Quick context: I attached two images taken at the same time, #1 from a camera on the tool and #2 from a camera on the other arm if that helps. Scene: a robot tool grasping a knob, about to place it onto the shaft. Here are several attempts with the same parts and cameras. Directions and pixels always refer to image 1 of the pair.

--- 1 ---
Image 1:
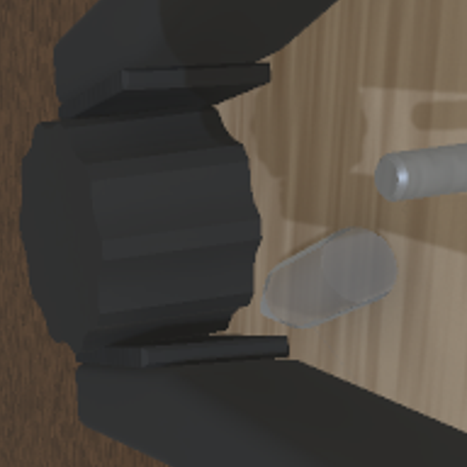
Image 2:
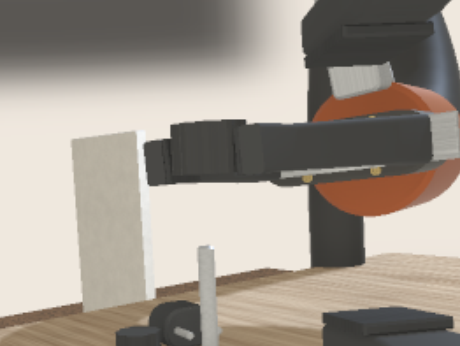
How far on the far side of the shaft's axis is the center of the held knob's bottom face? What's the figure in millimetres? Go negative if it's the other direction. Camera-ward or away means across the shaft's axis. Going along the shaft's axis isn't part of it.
-3

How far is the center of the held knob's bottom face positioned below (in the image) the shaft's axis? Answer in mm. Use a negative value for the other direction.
+2

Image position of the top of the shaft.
(386, 178)

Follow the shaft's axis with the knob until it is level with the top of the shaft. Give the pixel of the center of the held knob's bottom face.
(403, 190)

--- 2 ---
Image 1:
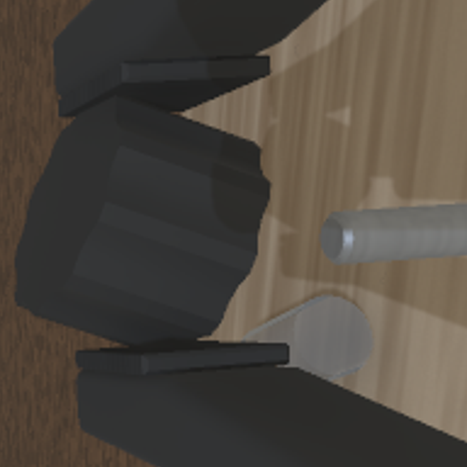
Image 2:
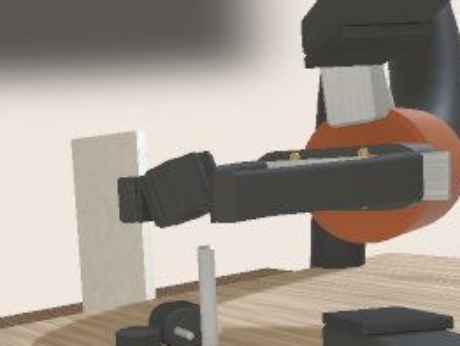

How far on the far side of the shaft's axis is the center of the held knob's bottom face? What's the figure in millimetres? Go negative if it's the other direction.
+7

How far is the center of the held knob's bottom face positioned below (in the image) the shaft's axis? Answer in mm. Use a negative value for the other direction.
0

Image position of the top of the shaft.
(331, 238)

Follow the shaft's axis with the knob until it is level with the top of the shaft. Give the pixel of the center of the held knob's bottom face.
(297, 243)
